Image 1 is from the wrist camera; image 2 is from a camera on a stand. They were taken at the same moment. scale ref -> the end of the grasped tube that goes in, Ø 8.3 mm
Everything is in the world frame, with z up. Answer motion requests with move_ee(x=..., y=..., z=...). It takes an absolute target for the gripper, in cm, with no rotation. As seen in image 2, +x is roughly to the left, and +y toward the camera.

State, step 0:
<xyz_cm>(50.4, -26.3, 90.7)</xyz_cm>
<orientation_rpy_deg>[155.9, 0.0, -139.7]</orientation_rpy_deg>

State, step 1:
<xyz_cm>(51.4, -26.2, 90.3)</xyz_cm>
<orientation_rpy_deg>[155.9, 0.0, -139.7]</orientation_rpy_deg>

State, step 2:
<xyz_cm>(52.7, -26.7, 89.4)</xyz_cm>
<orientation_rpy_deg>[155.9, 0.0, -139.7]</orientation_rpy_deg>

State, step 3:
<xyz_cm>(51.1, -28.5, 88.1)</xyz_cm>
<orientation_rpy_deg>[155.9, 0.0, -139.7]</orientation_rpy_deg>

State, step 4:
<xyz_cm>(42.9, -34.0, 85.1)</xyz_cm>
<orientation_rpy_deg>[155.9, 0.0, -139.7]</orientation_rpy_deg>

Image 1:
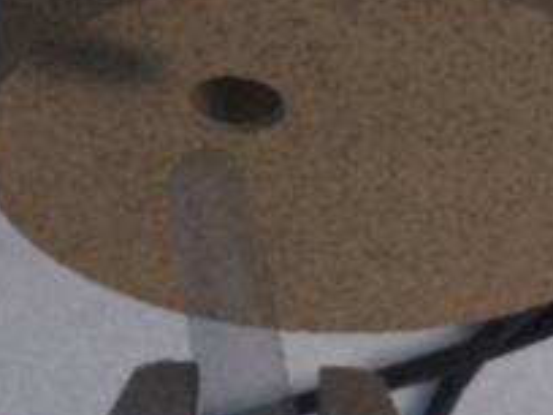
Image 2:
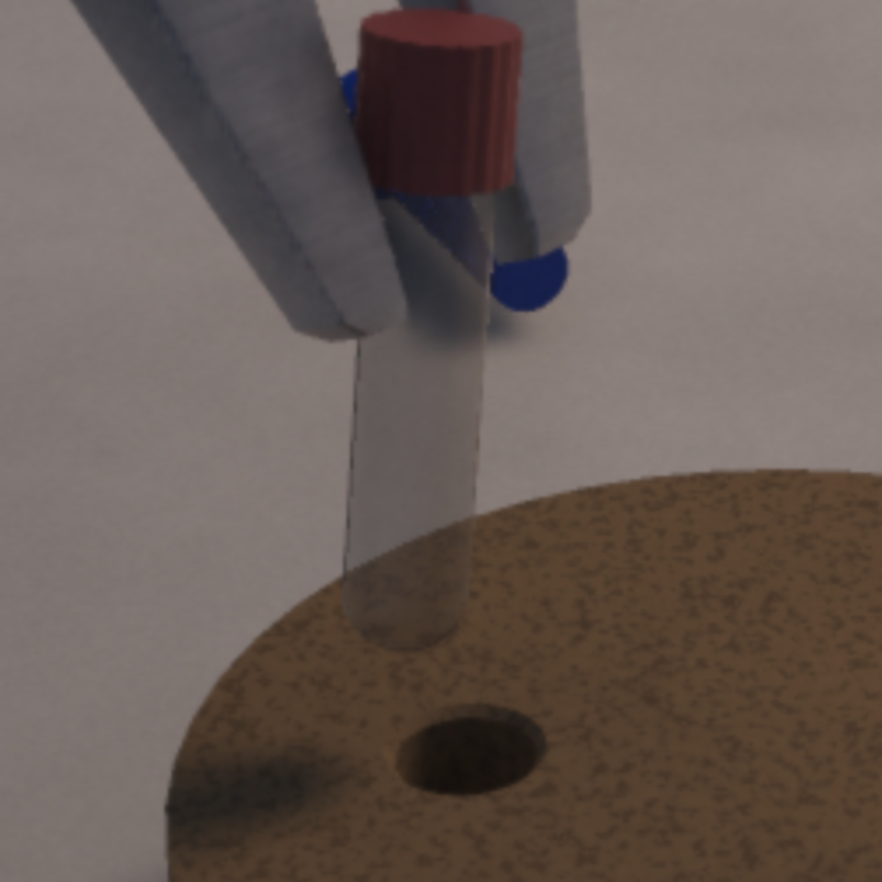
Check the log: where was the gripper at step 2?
(52.7, -26.7, 89.4)
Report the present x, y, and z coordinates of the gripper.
(42.9, -34.0, 85.1)
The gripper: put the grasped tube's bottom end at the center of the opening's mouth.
move_ee(x=42.5, y=-33.9, z=84.3)
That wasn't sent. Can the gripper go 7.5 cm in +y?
move_ee(x=42.9, y=-26.5, z=85.1)
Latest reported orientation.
[155.9, 0.0, -139.7]
